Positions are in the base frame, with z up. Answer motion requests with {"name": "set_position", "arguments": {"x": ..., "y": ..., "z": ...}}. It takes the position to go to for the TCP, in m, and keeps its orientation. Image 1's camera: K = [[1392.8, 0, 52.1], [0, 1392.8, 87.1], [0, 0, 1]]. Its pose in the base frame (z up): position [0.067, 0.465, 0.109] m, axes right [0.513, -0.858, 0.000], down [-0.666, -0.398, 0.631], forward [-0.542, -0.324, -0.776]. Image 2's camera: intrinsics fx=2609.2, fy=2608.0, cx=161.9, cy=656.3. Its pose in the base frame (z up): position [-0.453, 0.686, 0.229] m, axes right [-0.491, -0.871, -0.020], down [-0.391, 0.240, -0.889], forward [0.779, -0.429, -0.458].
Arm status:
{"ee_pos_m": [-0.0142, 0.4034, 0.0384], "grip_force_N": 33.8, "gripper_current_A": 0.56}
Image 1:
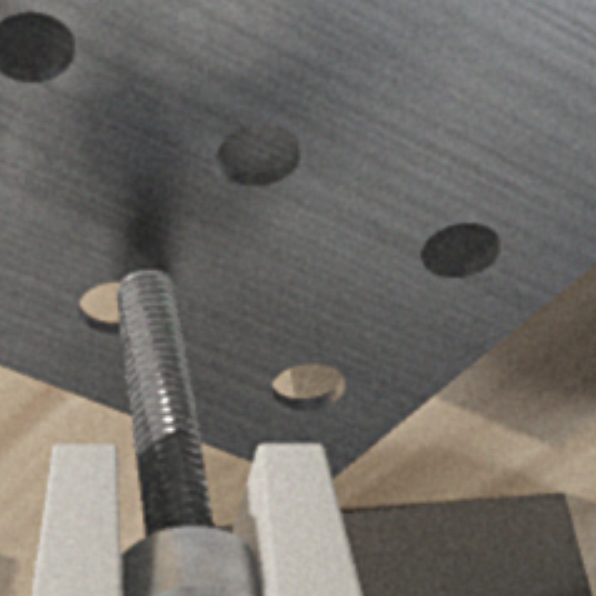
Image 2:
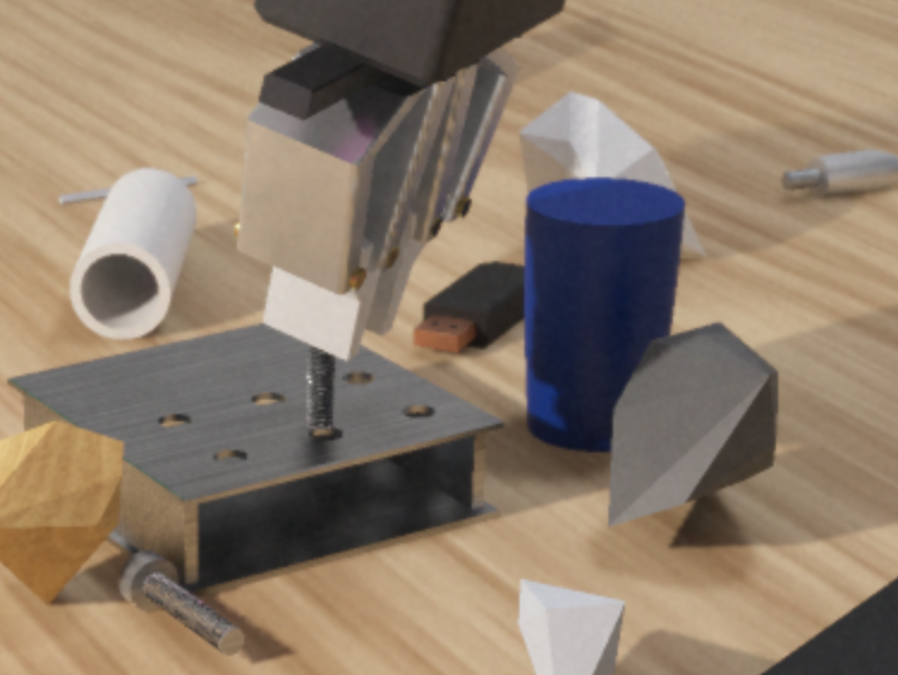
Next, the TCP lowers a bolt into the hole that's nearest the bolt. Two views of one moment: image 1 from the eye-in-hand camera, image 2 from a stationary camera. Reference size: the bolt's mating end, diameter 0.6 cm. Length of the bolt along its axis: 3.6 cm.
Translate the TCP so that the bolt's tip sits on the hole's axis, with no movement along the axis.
{"name": "set_position", "arguments": {"x": -0.0183, "y": 0.4041, "z": 0.0384}}
